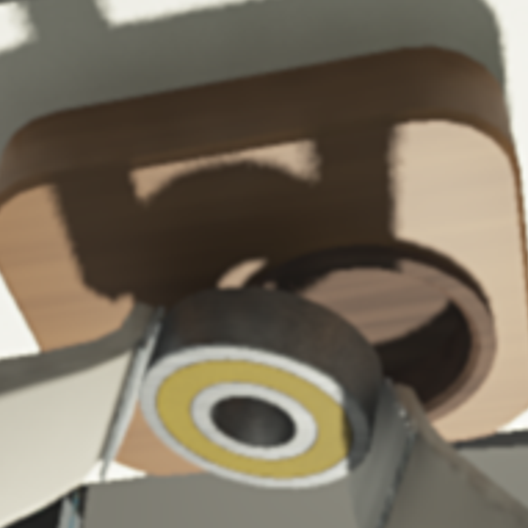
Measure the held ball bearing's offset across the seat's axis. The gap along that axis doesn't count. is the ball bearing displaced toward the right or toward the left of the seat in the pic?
toward the left
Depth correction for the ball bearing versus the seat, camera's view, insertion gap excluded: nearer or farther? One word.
farther
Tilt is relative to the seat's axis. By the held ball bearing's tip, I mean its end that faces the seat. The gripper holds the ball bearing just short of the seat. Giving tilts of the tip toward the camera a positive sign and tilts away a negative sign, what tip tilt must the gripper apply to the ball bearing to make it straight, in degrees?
-4°
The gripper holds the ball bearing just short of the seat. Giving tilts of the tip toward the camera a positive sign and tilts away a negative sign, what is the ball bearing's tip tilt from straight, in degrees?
+4°
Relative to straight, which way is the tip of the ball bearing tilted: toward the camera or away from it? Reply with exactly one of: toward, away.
toward
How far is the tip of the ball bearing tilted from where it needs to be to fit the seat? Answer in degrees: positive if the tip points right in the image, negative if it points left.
+11°
